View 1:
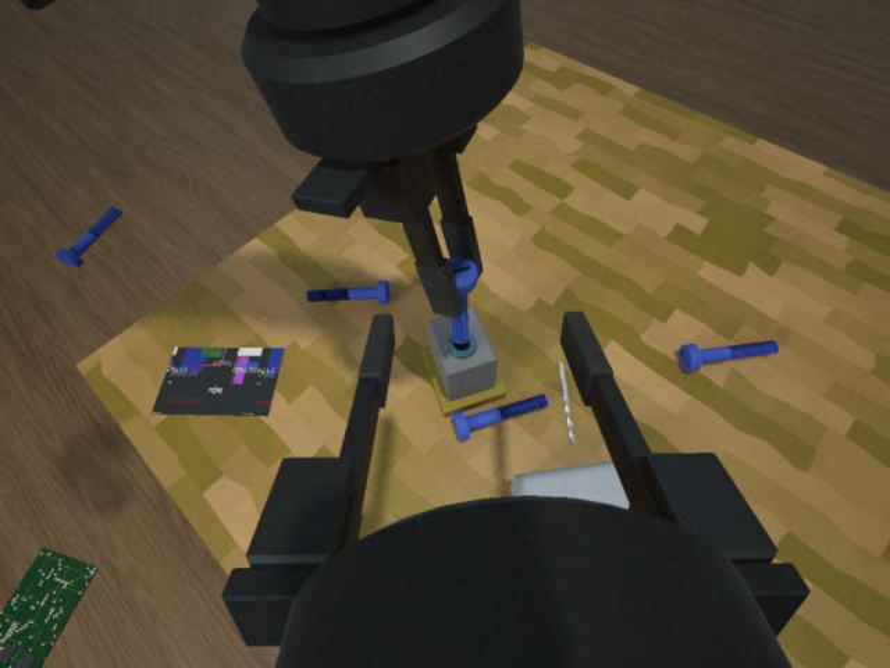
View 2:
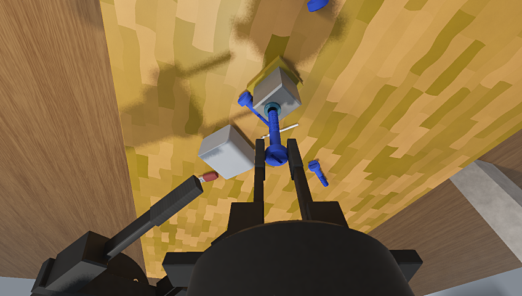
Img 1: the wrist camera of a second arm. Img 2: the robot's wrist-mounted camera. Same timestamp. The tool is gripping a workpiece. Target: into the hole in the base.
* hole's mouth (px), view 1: [462, 343]
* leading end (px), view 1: [460, 336]
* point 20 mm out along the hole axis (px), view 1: [461, 326]
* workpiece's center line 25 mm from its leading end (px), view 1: [459, 314]
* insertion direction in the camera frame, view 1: [0.05, 0.50, 0.87]
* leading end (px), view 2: [272, 114]
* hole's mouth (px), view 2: [272, 111]
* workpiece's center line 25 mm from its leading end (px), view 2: [274, 129]
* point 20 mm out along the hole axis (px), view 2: [273, 122]
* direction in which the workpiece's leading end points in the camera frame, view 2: [0.00, -0.68, 0.74]
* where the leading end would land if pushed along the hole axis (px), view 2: [272, 110]
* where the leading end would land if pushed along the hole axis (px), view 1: [460, 342]
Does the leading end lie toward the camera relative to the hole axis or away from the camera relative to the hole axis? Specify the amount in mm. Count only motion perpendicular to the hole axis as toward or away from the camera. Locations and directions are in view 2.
toward, 0.9 mm
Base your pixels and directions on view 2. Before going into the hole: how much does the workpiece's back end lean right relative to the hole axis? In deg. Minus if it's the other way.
0.0
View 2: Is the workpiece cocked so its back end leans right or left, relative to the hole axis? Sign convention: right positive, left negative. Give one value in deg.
0.0
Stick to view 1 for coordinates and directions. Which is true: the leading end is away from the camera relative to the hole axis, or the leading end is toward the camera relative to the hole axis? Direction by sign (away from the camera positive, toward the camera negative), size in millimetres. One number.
+0.4
